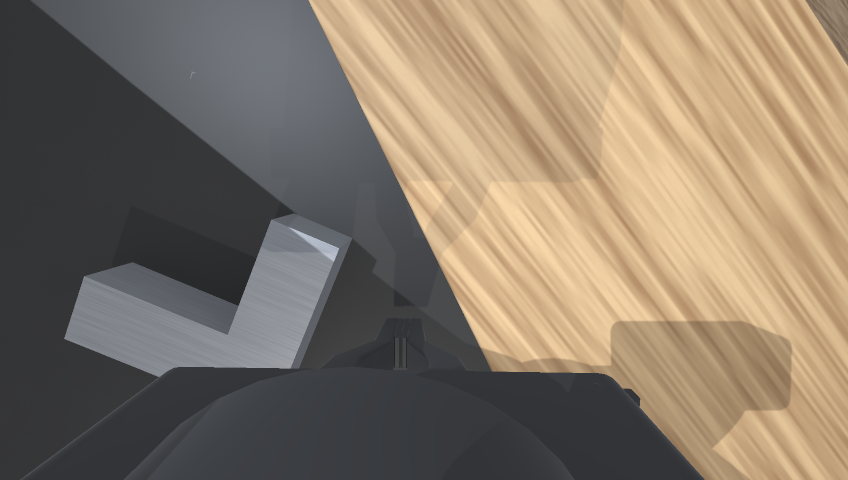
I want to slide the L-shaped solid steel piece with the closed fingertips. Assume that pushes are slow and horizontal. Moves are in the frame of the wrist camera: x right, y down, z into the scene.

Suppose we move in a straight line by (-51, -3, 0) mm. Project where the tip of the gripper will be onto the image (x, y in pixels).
(275, 324)

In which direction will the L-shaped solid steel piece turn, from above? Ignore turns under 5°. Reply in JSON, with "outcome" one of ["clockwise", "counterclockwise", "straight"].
{"outcome": "straight"}

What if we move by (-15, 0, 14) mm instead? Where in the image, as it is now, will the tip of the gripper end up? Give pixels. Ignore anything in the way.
(370, 325)

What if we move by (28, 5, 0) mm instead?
(473, 344)
